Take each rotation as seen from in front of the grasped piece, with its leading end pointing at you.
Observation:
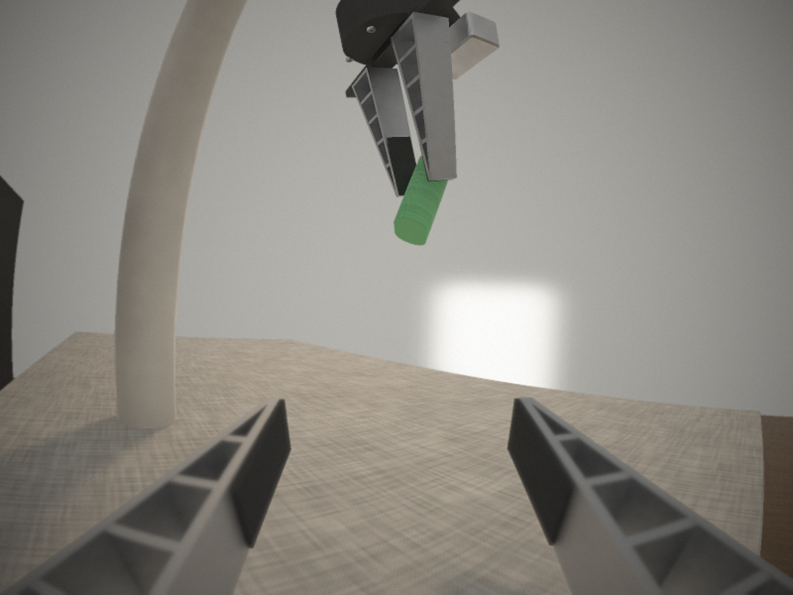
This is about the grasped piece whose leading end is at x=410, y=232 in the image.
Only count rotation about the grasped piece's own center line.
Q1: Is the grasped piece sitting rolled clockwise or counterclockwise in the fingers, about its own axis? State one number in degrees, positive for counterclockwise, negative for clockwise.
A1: 31
